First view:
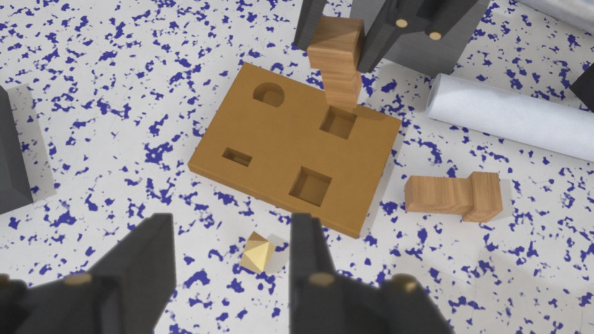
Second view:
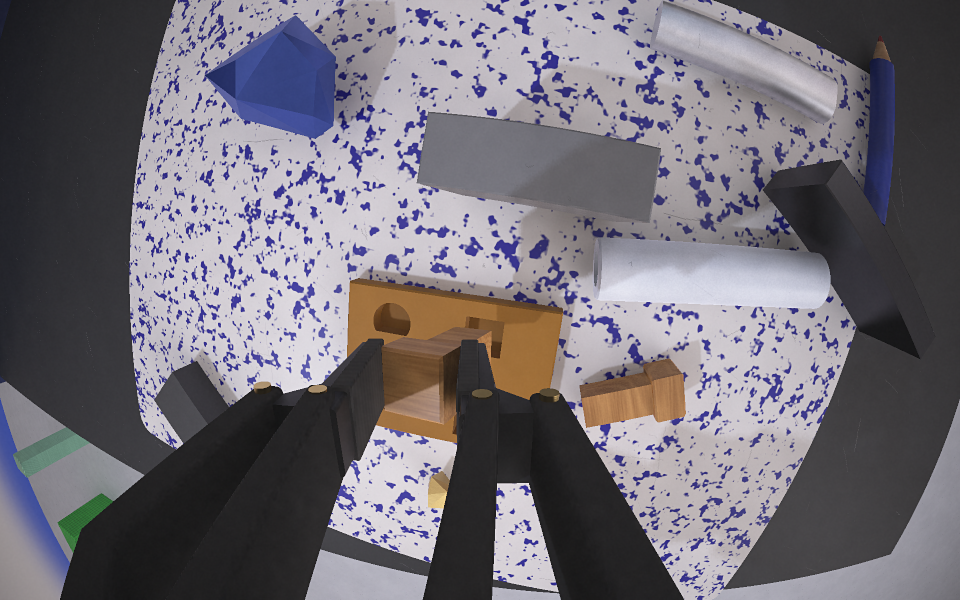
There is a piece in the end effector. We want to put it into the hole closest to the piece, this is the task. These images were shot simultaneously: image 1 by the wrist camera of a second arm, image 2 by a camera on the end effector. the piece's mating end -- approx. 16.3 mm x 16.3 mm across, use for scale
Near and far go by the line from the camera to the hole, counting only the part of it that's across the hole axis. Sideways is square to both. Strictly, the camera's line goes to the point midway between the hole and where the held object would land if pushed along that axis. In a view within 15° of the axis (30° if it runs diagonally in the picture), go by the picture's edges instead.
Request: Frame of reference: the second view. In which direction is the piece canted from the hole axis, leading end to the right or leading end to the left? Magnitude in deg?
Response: 12 degrees right
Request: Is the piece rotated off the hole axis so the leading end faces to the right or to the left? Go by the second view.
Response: right
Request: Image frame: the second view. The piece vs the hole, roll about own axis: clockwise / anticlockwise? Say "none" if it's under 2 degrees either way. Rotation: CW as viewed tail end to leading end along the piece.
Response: anticlockwise
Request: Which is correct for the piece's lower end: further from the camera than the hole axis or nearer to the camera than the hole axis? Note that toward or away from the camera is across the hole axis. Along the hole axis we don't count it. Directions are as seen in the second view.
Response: nearer
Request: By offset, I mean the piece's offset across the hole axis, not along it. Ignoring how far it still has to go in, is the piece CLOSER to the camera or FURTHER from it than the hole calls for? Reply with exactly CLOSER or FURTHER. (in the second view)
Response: CLOSER
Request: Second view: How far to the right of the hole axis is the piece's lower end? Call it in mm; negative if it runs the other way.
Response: -1.7
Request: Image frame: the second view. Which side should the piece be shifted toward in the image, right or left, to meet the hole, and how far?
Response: Right, 1.7 mm
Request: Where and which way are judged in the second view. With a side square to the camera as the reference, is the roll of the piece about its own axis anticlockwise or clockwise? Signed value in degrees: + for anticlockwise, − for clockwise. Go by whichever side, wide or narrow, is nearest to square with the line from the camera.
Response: -36
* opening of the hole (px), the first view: [338, 122]
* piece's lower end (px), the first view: [344, 94]
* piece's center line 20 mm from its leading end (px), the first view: [341, 72]
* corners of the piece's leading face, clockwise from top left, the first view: [334, 81], [362, 85], [355, 108], [327, 104]
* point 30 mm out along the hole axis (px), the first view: [344, 96]
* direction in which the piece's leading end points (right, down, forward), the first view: [0.18, 0.48, 0.86]
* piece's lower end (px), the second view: [472, 347]
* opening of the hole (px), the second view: [483, 337]
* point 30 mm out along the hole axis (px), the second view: [471, 357]
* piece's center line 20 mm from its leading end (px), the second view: [451, 360]
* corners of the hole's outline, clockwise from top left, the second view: [466, 316], [504, 322], [499, 358], [462, 352]
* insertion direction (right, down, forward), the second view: [0.17, -0.18, 0.97]
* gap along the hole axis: 26.8 mm
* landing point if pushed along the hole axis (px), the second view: [482, 331]
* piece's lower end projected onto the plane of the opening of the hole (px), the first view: [339, 117]
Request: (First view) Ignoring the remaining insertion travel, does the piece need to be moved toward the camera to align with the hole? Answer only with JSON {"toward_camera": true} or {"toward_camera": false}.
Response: {"toward_camera": true}
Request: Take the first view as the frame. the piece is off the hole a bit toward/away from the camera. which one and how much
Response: away, 3.3 mm
